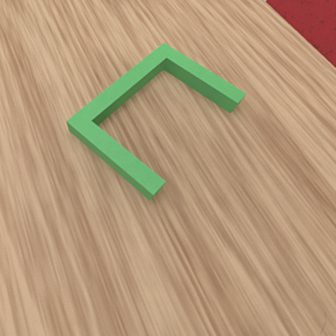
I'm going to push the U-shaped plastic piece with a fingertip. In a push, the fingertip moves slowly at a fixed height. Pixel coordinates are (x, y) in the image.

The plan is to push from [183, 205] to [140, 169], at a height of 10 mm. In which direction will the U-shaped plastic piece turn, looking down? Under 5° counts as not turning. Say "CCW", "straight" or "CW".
CW
